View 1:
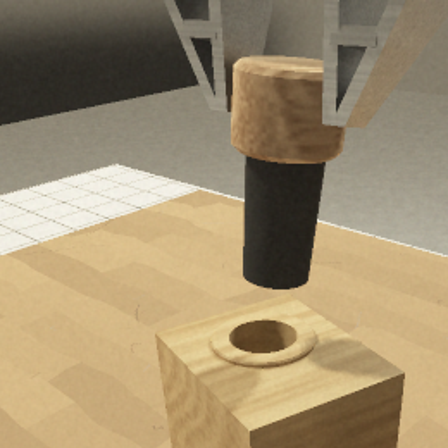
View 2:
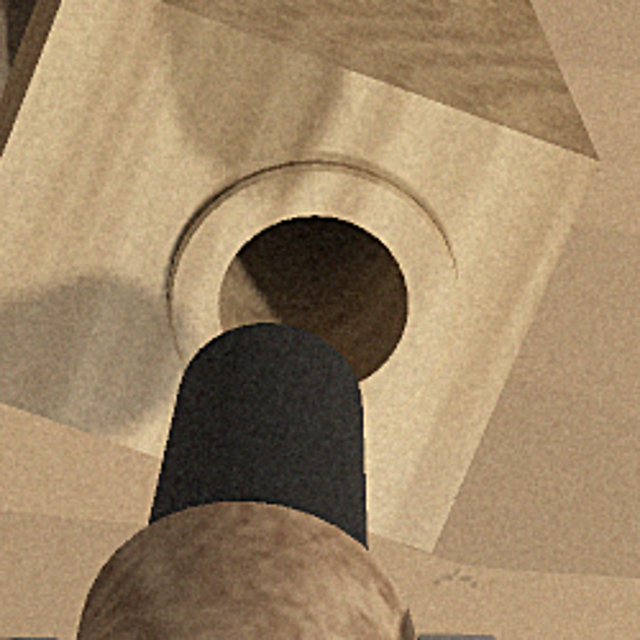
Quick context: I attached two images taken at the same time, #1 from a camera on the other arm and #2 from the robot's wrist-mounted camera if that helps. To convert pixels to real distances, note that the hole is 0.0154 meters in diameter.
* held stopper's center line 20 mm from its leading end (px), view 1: [284, 177]
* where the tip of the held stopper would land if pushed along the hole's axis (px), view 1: [277, 340]
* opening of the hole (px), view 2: [313, 305]
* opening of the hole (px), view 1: [263, 336]
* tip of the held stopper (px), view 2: [270, 406]

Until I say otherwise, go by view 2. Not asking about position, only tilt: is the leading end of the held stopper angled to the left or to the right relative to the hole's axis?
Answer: right

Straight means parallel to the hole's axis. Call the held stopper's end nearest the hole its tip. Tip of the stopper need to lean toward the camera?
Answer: No

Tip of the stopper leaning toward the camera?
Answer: Yes
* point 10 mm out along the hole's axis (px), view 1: [261, 295]

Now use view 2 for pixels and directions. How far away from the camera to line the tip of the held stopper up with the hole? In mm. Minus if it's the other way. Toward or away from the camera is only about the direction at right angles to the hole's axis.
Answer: 0

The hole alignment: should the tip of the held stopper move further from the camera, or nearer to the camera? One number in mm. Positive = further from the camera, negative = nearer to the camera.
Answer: 0
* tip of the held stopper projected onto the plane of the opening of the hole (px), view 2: [266, 309]
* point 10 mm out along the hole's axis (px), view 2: [318, 366]

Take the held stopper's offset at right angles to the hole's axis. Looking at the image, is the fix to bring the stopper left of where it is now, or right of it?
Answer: The fix is to bring it right.

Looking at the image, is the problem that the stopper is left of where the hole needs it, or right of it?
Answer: It's left of it.
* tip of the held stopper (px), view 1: [275, 275]

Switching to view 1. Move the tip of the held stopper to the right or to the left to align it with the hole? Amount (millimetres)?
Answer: 3 mm left

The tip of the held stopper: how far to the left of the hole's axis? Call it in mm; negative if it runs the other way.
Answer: -3

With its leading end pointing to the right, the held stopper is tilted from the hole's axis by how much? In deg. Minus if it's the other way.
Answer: -6

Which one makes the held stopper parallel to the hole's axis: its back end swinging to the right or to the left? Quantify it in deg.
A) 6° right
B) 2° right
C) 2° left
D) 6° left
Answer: D
